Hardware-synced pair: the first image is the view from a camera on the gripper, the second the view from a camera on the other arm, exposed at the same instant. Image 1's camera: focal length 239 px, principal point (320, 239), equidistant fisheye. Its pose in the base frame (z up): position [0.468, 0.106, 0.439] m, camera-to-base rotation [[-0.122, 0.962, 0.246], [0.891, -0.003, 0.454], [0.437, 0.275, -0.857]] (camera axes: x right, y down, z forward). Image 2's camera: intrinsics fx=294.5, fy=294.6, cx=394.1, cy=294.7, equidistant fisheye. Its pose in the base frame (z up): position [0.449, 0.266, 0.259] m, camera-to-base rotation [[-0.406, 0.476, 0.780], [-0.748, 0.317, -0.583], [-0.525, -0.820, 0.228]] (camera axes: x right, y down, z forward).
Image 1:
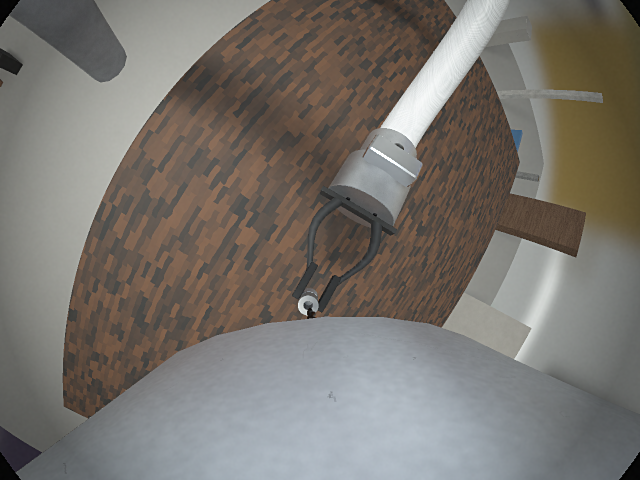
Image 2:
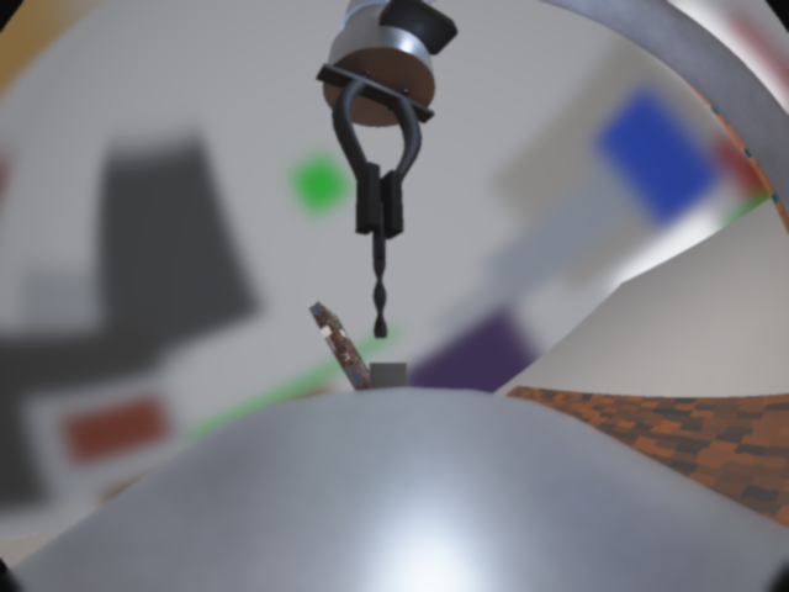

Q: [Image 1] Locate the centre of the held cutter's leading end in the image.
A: (311, 311)
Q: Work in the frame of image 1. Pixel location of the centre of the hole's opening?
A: (308, 305)
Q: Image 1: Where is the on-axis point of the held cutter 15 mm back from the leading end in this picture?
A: (311, 315)
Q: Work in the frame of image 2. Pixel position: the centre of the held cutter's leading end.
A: (380, 338)
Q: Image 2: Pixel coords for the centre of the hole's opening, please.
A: (387, 362)
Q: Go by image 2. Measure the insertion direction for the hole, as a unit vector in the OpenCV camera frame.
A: [0.01, 0.97, -0.22]
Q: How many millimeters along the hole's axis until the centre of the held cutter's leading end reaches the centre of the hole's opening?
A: 12.6 mm
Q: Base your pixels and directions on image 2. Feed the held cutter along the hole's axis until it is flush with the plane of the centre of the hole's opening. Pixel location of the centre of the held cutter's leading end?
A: (380, 362)
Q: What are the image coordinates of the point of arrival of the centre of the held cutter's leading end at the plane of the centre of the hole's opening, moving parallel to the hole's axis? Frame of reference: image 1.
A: (311, 307)
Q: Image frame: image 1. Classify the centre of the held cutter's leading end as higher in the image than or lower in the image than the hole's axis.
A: Lower
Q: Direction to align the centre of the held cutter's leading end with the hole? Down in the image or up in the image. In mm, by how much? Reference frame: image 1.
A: 2.1 mm up
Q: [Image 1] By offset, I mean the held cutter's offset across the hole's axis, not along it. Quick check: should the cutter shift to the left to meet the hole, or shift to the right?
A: It should shift to the left.
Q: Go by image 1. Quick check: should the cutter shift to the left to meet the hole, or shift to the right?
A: It should shift to the left.
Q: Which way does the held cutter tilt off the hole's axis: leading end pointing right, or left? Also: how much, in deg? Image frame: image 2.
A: 1° right
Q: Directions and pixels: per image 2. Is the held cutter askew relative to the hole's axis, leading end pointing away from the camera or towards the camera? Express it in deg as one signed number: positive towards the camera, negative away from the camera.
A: -2
